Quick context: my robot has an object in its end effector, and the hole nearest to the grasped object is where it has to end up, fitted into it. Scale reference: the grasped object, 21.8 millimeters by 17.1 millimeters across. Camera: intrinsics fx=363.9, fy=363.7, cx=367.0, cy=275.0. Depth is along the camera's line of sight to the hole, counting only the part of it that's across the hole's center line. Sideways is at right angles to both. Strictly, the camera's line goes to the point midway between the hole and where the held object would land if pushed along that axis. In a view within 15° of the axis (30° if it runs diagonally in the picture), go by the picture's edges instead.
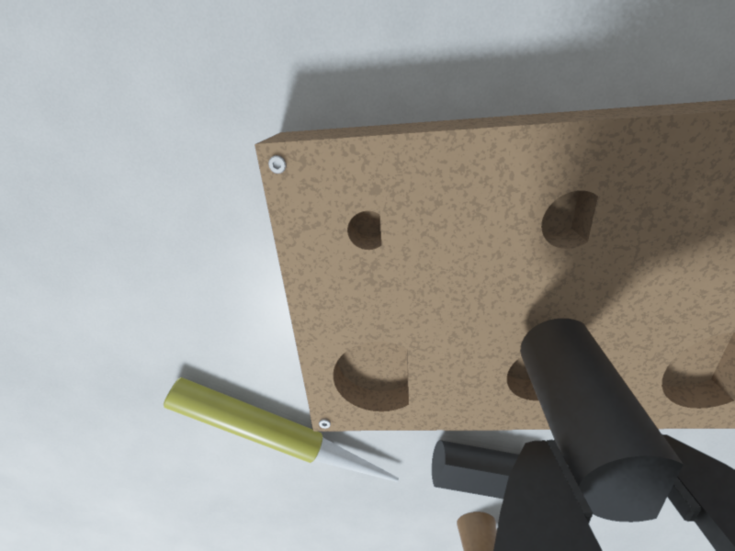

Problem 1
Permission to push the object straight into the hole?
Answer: No. Tilt the object's rear end 3° right, pivoting on its tip. Move the object 9 mm left and 18 mm away from the camera. Then slide it straight in.
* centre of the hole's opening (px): (542, 375)
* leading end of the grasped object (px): (556, 347)
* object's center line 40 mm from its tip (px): (621, 466)
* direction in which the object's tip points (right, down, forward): [0.11, -0.47, 0.88]
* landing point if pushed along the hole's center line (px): (546, 331)
